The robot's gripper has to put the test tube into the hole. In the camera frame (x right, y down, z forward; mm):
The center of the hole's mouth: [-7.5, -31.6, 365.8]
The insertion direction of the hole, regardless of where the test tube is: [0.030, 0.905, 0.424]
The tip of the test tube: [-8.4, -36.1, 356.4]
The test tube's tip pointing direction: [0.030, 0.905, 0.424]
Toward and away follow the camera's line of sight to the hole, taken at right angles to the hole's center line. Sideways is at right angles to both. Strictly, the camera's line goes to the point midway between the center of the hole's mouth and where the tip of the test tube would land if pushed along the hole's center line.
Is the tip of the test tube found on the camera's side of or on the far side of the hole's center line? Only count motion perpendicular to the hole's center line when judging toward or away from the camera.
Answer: camera's side
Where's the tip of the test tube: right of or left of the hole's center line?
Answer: left
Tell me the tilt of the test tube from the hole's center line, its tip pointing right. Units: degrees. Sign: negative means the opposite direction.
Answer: 0.0
